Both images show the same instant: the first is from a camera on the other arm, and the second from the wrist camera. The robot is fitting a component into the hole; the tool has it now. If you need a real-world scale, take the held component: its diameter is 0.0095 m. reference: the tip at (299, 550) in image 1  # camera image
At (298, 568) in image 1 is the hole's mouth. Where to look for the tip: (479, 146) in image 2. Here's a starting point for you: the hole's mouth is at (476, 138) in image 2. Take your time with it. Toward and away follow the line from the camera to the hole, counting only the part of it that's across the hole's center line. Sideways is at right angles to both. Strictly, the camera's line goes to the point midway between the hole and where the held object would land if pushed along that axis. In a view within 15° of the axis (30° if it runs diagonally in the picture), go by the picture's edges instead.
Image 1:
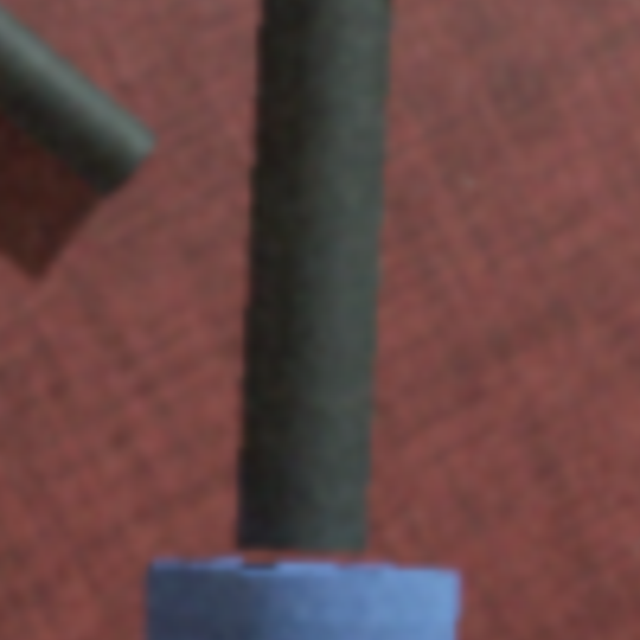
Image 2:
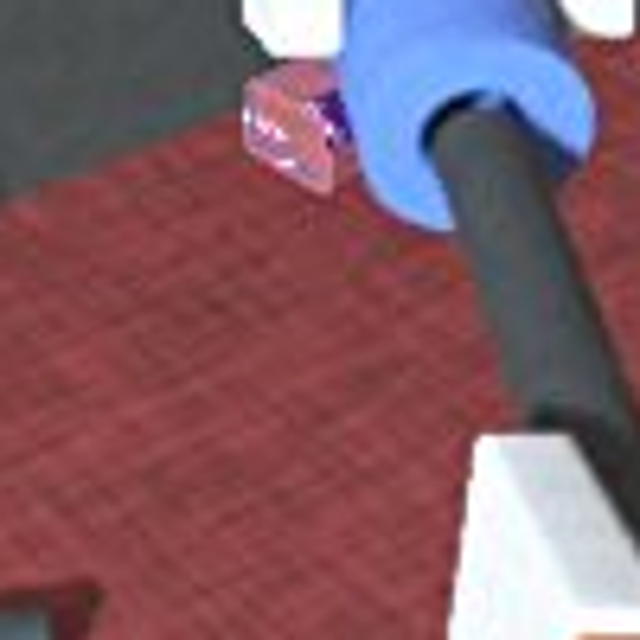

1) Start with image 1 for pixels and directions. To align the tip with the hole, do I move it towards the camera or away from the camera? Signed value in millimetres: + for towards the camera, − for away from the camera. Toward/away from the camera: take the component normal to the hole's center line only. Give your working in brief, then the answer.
Image 1: tip at (299, 550), hole at (298, 568)
Image 2: tip at (479, 146), hole at (476, 138)
Let g be the gap along the axis, d the offset away from image 1's camera, and s the offset to the right in image 1
s ≈ 0.0 mm
In image 1 it looks 1.4 mm out along the axis: 1.0 g + 0.04 d = 1.4
In image 2 it looks 0.0 mm across the axis (right is positive): -0.67 d - 0.75 s = 0.0
Solving: g = 1.4 mm, d = 0.0 mm
Answer: 0.0
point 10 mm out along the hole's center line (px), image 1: (304, 436)
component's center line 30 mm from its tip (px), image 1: (318, 152)
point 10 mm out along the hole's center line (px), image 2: (499, 199)
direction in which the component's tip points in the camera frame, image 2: [-0.01, -0.62, 0.79]
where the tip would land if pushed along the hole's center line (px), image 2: (476, 138)
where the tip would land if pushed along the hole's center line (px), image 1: (298, 568)
